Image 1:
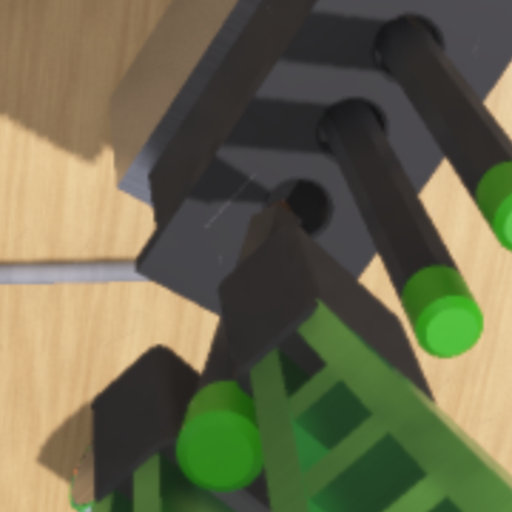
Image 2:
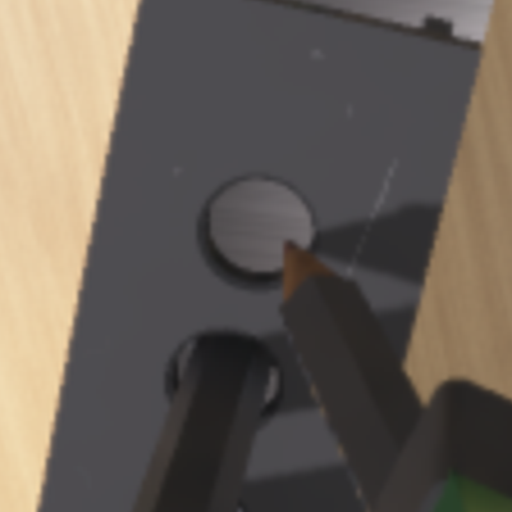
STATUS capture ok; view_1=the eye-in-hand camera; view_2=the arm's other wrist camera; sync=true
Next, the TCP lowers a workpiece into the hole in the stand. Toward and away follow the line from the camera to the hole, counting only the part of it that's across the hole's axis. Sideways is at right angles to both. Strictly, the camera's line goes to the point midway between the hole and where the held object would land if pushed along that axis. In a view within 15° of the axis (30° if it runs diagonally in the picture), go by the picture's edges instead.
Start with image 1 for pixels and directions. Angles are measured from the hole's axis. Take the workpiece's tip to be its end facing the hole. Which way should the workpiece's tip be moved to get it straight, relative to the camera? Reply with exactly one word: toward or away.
toward
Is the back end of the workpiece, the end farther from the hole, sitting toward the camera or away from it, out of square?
Toward the camera
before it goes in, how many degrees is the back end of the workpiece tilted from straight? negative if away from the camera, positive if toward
+13°
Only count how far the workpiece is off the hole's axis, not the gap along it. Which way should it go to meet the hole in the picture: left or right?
Right
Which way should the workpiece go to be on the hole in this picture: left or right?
right
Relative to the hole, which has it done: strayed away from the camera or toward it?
toward
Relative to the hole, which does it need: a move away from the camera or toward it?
away
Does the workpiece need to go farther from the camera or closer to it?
Farther from the camera, by 2.4 mm.
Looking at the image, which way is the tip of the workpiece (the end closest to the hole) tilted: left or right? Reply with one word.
right
